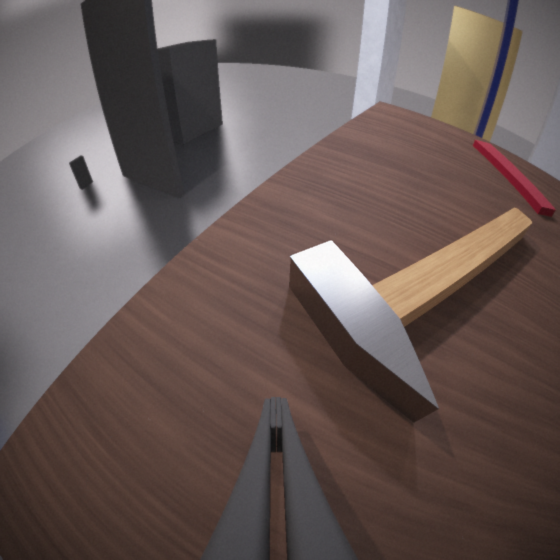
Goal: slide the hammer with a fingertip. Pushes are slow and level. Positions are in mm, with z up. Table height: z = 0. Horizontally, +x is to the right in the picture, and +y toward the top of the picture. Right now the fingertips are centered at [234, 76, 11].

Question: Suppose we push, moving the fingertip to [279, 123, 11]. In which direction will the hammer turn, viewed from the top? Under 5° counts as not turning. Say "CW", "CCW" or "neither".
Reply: neither

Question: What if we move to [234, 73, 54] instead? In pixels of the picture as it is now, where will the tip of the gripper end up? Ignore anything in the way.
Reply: [275, 385]

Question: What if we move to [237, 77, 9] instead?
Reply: [283, 407]

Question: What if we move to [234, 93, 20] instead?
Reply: [276, 369]

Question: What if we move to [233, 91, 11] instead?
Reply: [273, 378]
